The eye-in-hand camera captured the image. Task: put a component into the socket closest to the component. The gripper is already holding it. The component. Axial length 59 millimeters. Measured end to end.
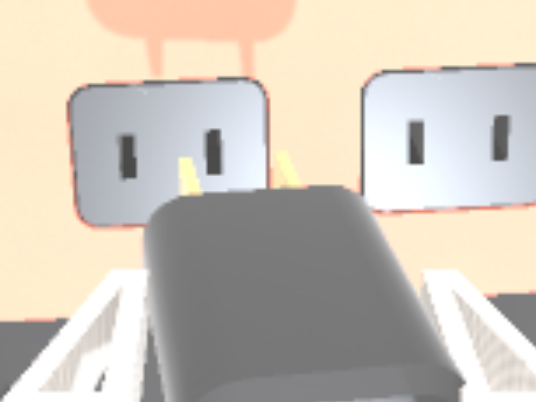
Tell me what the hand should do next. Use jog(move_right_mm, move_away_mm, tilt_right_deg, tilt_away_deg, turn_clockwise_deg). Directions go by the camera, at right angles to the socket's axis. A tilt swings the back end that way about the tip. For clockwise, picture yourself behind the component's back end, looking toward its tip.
jog(-8.4, 4.6, -6, -1, -2)
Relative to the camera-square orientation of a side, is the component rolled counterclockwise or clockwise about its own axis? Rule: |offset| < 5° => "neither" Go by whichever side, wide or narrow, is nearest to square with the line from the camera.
Clockwise
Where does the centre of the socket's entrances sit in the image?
[170, 154]
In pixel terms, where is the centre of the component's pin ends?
[232, 174]
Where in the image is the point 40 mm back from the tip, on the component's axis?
[292, 343]
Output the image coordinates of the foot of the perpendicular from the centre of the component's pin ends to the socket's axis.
[171, 210]
